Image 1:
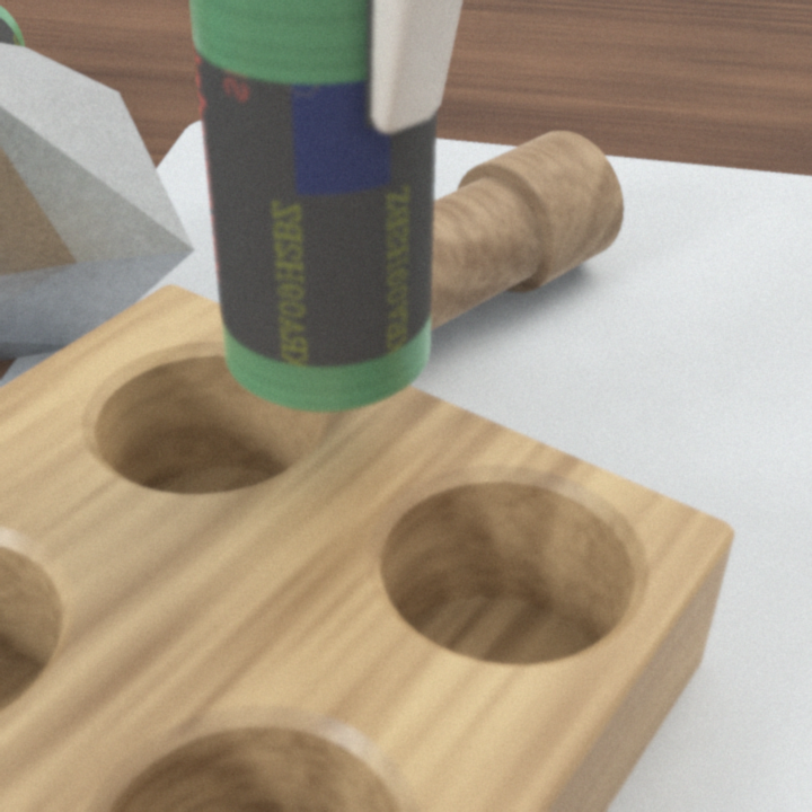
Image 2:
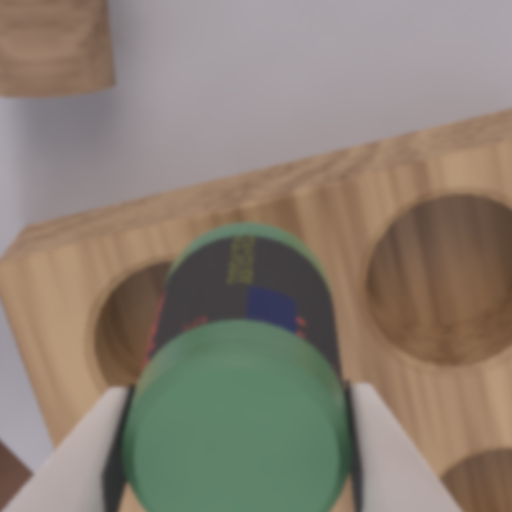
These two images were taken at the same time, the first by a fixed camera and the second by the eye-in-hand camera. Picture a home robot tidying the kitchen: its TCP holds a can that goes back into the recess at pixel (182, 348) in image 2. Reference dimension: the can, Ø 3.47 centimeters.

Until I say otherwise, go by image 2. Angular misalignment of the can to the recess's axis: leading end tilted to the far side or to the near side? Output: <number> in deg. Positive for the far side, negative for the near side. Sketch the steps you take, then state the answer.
If it were straight, the can would be seen about 19° from end-on
It's seen about 20° from end-on
Its tail end leans 20 - 19 = 1° to the far side, so its leading end points to the near side
So: -1
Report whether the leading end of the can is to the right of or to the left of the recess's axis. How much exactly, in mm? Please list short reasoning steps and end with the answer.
Leading end at (248, 301), recess at (182, 348)
Gap along the axis ≈ 13.1 mm
Pushed straight in, it lands at (249, 281)
Its miss has a component of 56.4 px right
Scale that way ≈ 4.59 px/mm
Offset = 56.4 / 4.59 = 12.3 mm
So: 12.3 mm right
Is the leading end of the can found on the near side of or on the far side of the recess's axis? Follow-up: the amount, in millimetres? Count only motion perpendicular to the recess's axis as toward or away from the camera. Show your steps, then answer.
Image 2: leading end at (248, 301), recess at (182, 348)
Image 1: leading end at (328, 356), recess at (207, 411)
Let g be the gap along the axis, d the offset away from image 2's camera, and s the offset to the right in image 2
s ≈ 12.3 mm
In image 2 it looks -12.4 mm out along the axis: 0.37 g + 0.93 d - 0.06 s = -12.4
In image 1 it looks 7.4 mm out along the axis: 0.79 g - 0.23 d - 0.57 s = 7.4
Solving: g = 13.1 mm, d = -17.7 mm
So: 17.7 mm to the near side
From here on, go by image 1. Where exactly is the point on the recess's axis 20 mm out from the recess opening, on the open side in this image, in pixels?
(198, 318)
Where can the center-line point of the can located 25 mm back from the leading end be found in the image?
(323, 229)
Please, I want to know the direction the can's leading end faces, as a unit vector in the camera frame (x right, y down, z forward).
[-0.01, 0.78, 0.62]
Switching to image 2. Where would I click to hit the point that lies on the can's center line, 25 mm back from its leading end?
(245, 346)
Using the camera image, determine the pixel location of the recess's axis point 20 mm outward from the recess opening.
(175, 383)
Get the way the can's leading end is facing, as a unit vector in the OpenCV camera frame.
[-0.01, -0.41, 0.91]
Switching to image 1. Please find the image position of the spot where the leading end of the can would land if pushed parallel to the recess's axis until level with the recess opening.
(329, 416)
